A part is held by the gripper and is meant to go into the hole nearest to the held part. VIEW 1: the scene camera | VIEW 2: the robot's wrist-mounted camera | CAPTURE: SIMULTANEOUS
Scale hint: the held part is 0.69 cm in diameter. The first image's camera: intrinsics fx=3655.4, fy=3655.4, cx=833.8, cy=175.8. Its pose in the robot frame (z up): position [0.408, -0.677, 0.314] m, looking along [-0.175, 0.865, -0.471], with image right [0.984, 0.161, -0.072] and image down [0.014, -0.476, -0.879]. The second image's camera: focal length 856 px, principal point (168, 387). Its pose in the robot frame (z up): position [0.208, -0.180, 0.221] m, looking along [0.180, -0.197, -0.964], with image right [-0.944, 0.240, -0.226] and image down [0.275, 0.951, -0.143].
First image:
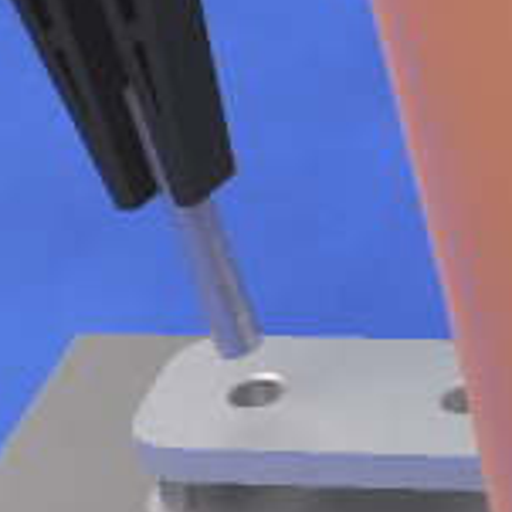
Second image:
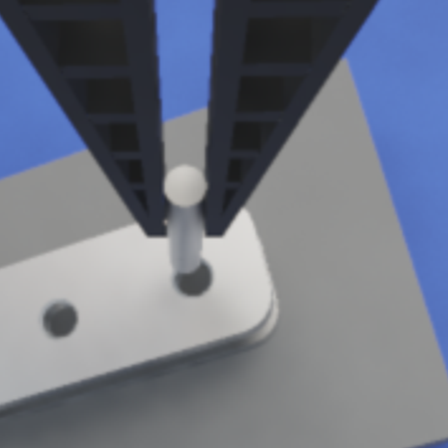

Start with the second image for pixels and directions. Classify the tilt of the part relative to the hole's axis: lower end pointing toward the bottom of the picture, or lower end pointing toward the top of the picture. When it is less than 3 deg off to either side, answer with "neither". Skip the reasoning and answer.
neither
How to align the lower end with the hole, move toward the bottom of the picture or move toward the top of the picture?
Down
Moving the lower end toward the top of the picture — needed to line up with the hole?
No
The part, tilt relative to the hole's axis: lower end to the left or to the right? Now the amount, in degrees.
12 deg left
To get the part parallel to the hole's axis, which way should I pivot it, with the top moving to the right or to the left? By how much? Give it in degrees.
12 deg left
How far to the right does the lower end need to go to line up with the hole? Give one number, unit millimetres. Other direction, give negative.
0
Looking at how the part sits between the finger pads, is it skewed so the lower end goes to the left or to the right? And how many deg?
0 deg
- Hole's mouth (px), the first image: (255, 390)
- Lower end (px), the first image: (240, 348)
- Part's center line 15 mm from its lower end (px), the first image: (207, 256)
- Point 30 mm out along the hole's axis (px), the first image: (225, 211)
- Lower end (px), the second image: (185, 257)
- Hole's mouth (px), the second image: (192, 277)
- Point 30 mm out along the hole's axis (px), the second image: (161, 234)
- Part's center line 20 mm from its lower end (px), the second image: (185, 228)
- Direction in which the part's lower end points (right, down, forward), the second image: [0.02, 0.13, 0.99]
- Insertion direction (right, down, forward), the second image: [0.23, 0.14, 0.96]
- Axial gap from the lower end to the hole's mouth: 8 mm
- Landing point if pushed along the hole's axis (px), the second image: (192, 268)
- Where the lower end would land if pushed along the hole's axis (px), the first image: (248, 396)
